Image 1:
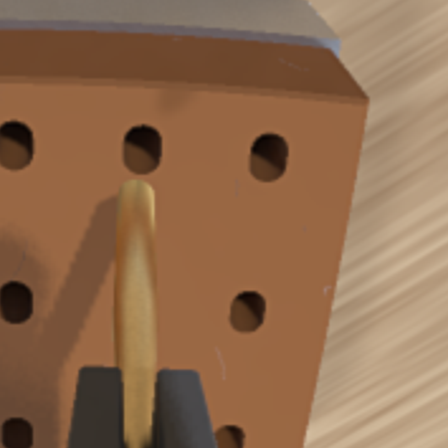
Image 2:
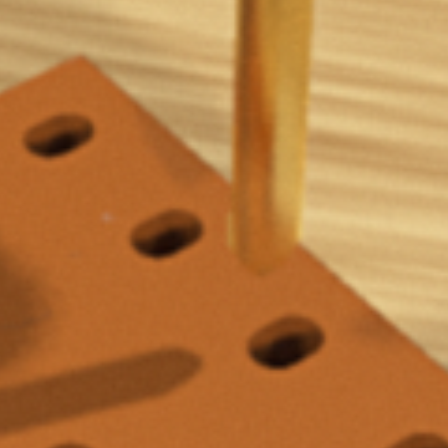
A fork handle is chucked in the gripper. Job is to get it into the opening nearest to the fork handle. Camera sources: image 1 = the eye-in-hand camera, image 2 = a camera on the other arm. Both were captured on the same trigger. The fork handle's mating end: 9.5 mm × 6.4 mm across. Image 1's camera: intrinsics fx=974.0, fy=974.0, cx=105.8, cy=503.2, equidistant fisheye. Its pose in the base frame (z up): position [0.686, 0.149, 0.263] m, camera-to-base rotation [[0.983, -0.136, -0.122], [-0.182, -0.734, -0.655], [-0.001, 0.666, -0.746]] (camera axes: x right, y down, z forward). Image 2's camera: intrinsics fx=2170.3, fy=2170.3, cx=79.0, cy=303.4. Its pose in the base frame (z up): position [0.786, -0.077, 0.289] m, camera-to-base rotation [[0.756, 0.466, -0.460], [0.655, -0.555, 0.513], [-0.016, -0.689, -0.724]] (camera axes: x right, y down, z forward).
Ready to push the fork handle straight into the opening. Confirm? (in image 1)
No. Roll the fork handle 2.1° clockwise, as seen from its tail end. Move the fork handle 1.9 mm right and 2.8 mm to the near side. Then guide it straight in.
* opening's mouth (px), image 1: (142, 149)
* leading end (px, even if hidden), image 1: (135, 194)
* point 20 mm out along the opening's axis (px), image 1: (145, 189)
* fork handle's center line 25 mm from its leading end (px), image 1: (135, 257)
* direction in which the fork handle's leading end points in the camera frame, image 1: [0.03, -0.67, 0.74]
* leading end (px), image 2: (265, 261)
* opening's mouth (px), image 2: (285, 342)
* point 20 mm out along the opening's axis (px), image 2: (294, 231)
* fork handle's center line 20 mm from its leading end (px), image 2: (269, 138)
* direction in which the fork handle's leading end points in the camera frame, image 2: [0.03, 0.70, 0.71]
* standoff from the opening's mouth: 15.4 mm
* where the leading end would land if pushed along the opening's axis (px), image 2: (259, 345)
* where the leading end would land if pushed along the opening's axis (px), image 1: (133, 163)
